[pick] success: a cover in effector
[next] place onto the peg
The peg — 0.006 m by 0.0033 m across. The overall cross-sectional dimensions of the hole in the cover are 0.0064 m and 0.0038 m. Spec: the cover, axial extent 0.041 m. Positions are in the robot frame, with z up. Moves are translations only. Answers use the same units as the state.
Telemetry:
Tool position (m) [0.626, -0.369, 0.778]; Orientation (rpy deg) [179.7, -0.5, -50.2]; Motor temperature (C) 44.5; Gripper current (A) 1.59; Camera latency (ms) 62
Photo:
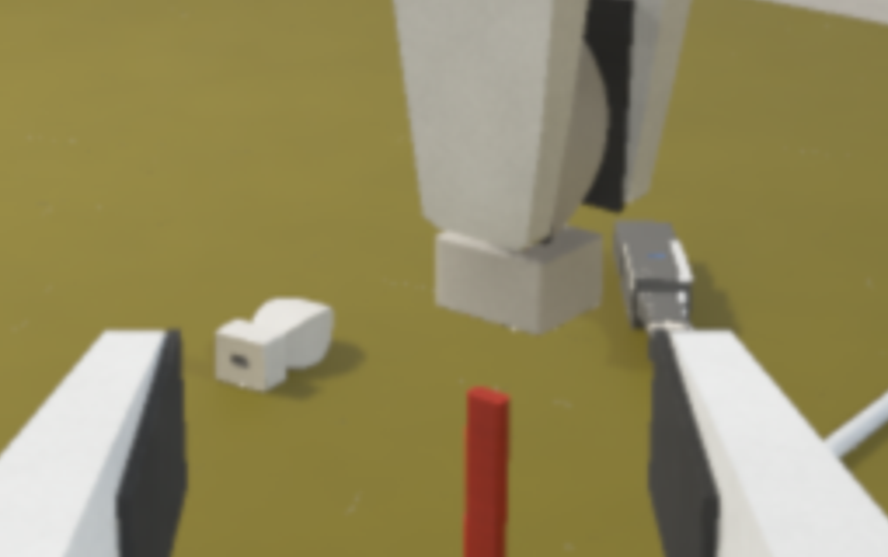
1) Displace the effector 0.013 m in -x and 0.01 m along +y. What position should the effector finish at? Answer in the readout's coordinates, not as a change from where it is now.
[0.613, -0.359, 0.778]
